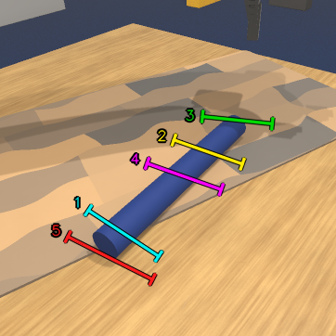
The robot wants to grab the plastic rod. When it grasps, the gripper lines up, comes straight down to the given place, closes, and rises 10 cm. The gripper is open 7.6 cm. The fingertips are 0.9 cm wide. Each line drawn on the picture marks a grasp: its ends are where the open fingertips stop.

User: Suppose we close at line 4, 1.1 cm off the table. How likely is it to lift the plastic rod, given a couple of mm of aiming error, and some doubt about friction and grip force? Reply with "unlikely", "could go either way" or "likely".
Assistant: likely
